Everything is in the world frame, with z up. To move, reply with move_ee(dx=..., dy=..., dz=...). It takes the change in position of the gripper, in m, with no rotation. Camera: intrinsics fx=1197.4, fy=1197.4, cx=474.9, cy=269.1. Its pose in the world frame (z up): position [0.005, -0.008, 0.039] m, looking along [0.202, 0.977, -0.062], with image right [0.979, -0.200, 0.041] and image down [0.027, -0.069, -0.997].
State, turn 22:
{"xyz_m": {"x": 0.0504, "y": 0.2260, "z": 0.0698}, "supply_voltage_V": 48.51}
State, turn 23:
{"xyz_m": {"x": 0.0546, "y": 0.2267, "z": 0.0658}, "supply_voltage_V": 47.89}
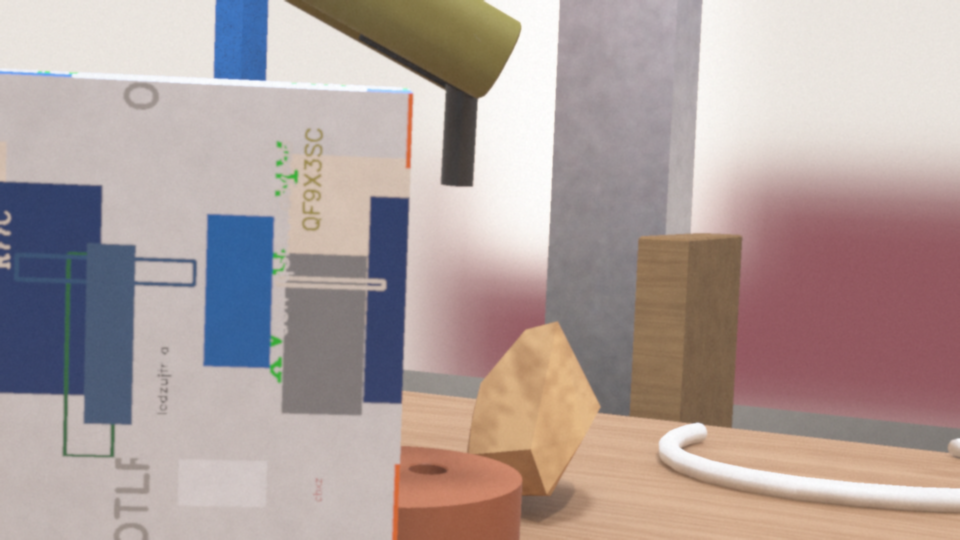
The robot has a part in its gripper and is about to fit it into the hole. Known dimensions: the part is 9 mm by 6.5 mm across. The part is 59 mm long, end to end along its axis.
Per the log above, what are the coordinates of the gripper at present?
{"x": 0.0546, "y": 0.2267, "z": 0.0658}

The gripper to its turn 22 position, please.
move_ee(dx=-0.0042, dy=-0.0007, dz=0.0040)

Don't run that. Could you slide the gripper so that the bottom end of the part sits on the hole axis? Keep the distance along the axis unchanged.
move_ee(dx=-0.0037, dy=0.0000, dz=0.0000)

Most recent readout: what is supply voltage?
47.89 V
